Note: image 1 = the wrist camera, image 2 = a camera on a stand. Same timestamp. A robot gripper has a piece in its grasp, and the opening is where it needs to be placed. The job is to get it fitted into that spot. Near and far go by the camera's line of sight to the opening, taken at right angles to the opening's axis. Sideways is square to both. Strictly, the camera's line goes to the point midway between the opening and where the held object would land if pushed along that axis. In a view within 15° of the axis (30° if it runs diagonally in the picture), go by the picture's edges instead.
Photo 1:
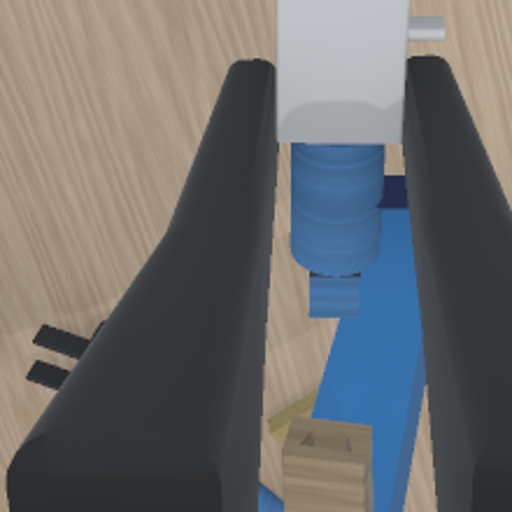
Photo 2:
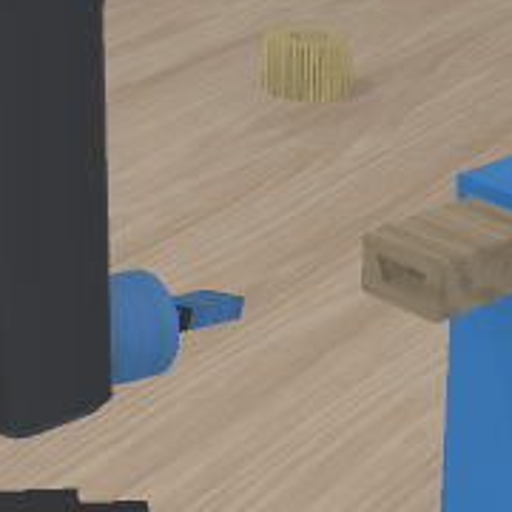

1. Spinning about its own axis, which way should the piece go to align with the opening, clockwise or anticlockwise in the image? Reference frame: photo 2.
It should go clockwise.

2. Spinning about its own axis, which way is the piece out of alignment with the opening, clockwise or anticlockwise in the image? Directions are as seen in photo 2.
It's out anticlockwise.

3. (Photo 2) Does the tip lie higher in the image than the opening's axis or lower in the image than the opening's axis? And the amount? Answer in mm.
higher, 3.9 mm

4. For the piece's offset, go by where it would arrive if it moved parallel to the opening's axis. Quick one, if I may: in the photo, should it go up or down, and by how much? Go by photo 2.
Down, 3.9 mm

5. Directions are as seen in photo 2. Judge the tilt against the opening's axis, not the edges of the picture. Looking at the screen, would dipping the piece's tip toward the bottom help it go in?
No
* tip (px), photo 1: (333, 311)
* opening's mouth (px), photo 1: (327, 439)
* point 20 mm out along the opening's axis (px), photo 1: (324, 333)
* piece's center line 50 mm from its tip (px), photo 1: (342, 3)
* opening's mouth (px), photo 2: (400, 277)
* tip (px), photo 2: (226, 304)
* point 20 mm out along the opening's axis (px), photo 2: (281, 321)
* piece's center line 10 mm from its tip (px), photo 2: (157, 319)
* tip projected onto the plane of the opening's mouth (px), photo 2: (388, 246)
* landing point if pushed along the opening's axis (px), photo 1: (336, 457)
